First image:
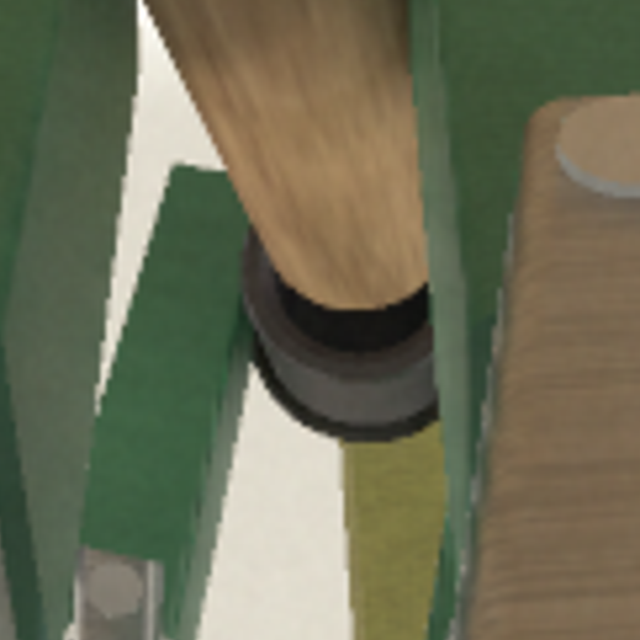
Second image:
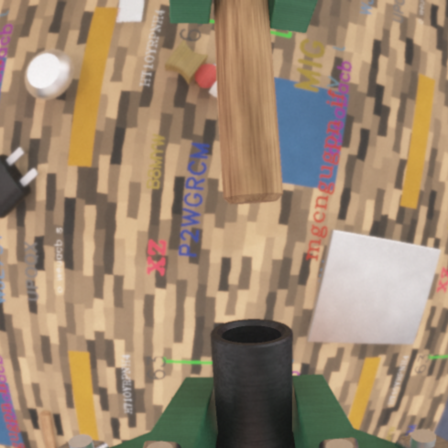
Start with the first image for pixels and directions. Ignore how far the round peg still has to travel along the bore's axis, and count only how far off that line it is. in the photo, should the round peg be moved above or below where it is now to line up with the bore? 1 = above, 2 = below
1
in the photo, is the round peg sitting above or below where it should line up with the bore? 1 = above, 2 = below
2
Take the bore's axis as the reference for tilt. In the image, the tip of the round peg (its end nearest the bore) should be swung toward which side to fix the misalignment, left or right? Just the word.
left
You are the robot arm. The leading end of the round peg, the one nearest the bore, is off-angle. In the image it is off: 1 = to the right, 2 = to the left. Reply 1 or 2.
1
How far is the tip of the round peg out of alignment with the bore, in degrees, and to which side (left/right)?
3 degrees, right
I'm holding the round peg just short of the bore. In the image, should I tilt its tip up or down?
Up
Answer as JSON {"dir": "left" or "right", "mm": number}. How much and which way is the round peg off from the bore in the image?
{"dir": "right", "mm": 1}
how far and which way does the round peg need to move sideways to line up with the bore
1 mm left
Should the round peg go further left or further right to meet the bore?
left
